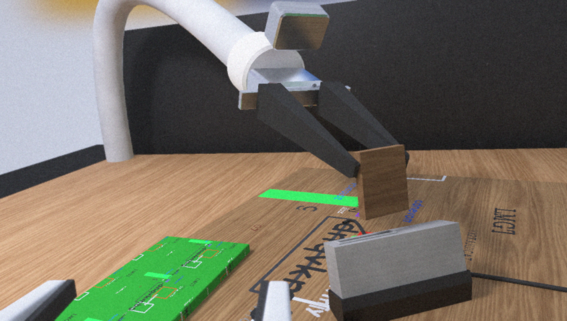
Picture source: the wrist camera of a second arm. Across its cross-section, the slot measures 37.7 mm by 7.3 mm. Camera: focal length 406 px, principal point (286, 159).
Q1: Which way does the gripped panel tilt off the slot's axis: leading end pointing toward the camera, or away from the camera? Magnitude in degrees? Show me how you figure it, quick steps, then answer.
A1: If it were straight, the gripped panel would be seen about 82° from end-on
It's seen about 75° from end-on
Its rear end leans 82 - 75 = 7° toward the camera, so its leading end points away from the camera
Final answer: away, 7°
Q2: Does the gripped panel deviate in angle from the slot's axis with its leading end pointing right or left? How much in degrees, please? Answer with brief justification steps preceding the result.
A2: Leading end at (384, 214)
30 mm back along its center line: (381, 170)
If it were straight, that would be at (377, 170)
The difference has a component of 3.2 px right
At about 1.51 px/mm, that's 3.2 / 1.51 = 2.1 mm
Its rear end leans asin(2.1 / 30) = 4° that way, so its leading end points left
Final answer: left, 4°
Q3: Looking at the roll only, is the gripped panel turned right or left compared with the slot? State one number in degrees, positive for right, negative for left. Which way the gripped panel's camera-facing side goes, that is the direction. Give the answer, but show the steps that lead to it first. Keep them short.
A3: Across its leading end, its midline runs from (362, 219) to (405, 208)
Matched to the slot, that would run from (359, 218) to (409, 209)
So it's rolled about 13° right
Final answer: 13
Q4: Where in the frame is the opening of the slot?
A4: (365, 236)
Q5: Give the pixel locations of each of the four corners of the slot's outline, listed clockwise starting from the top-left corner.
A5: (337, 240), (388, 230), (393, 231), (341, 242)
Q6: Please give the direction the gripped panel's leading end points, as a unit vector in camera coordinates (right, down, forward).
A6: [0.11, 0.99, 0.11]
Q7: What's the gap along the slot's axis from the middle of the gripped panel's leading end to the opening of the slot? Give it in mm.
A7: 12.1 mm
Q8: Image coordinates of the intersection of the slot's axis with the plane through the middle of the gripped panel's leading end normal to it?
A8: (362, 218)
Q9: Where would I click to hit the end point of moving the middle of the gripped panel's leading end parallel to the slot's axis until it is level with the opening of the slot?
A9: (387, 231)
